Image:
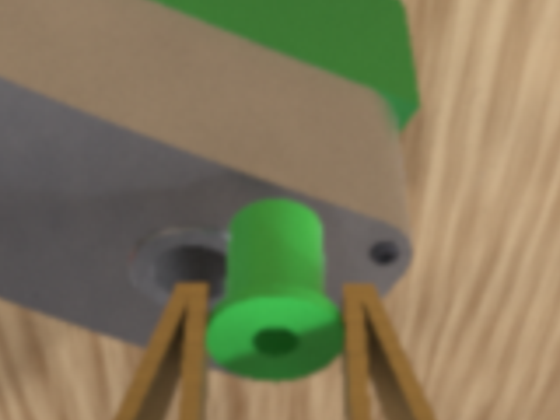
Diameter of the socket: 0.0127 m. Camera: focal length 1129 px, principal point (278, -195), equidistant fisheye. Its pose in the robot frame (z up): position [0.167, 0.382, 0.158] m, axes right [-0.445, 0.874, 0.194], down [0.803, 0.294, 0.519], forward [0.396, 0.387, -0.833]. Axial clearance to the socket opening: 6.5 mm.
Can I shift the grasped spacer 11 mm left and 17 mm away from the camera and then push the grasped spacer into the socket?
Not yet. Tilt the grasped spacer's rear end 3 degrees away from the camera, pivoting on its tip. Then make that move, and guide it straight in.
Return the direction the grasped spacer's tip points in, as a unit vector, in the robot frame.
[0.05, 0.24, -0.97]
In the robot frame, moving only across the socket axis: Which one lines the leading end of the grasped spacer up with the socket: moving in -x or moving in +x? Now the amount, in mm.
+x, 20 mm
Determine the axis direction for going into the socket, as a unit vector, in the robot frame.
[0.00, 0.22, -0.98]
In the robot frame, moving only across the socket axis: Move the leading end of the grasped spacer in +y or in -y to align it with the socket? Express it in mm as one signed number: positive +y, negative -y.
-3
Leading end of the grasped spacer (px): (275, 232)
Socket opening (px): (194, 273)
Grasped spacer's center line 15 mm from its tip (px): (275, 317)
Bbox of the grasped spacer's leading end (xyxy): [228, 199, 321, 263]
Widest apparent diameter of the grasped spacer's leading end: 93 px
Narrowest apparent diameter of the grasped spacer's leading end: 64 px
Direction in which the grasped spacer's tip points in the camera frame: [0.00, -0.39, 0.92]
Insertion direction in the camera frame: [0.00, -0.44, 0.90]
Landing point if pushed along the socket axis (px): (275, 197)
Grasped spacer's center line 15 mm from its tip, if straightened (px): (274, 321)
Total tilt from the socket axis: 3 degrees
